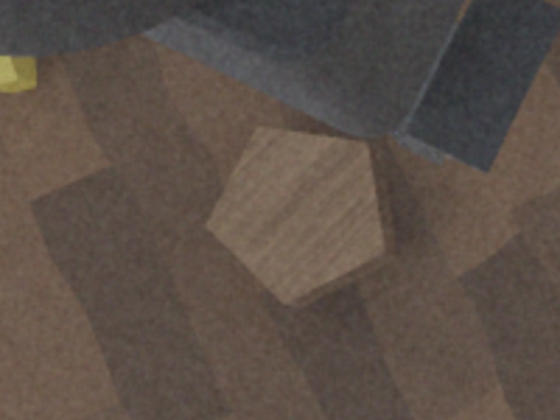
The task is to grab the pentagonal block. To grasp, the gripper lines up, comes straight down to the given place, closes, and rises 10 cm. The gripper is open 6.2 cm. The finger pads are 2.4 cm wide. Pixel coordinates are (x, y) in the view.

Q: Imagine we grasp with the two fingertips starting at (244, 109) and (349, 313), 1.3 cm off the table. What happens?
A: It's held firmly, and lifts cleanly.
